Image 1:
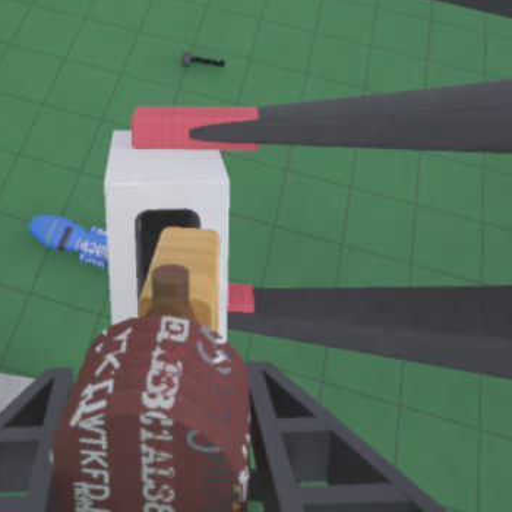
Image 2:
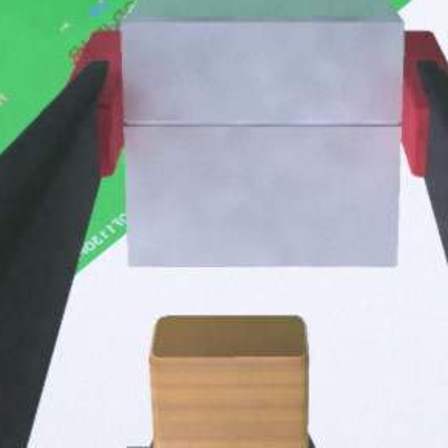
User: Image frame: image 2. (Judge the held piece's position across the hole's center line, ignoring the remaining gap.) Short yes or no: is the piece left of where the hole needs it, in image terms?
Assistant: Yes

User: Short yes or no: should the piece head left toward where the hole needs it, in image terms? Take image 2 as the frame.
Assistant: No

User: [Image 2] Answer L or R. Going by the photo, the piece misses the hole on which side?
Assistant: L

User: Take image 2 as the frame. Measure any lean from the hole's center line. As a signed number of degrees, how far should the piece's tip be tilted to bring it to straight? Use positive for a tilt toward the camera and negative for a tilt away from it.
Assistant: -9.7°

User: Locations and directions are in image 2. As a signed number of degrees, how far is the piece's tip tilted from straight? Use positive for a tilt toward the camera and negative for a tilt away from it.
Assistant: +9.7°

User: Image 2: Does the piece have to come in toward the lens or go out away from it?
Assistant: out

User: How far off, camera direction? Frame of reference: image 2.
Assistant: 3.8 mm too close to the camera.
